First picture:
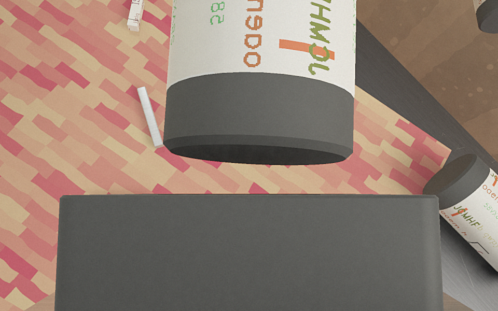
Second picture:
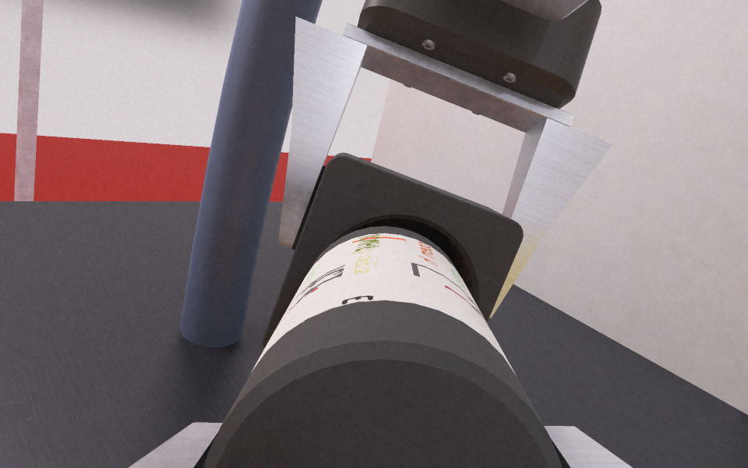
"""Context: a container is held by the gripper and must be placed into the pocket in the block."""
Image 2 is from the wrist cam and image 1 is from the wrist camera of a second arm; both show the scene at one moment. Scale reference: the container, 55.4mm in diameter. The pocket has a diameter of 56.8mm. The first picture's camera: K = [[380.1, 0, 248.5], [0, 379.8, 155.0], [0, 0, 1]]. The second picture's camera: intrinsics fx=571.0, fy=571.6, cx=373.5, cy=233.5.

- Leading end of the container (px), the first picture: (257, 157)
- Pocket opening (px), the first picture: (241, 194)
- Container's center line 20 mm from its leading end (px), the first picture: (260, 91)
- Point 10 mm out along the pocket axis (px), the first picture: (241, 159)
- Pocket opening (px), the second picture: (395, 297)
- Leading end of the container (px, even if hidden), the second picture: (383, 306)
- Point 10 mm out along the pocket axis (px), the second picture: (397, 305)
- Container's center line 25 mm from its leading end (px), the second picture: (383, 330)
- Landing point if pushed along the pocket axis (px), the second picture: (381, 297)
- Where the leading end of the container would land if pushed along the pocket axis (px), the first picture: (257, 193)
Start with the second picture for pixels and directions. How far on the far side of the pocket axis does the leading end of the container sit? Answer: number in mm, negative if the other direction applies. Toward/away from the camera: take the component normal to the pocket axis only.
-1.2
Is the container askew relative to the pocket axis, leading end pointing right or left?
Right
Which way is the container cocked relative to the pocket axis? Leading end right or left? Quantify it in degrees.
3 degrees right
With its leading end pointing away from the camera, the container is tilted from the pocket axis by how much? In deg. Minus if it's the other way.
1
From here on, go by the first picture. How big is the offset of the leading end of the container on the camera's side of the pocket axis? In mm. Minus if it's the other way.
-1.6
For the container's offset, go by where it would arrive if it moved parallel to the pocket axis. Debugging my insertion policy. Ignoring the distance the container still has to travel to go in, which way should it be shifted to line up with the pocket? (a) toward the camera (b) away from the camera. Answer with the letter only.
a
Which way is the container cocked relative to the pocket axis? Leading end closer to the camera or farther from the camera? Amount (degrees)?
1 degree closer
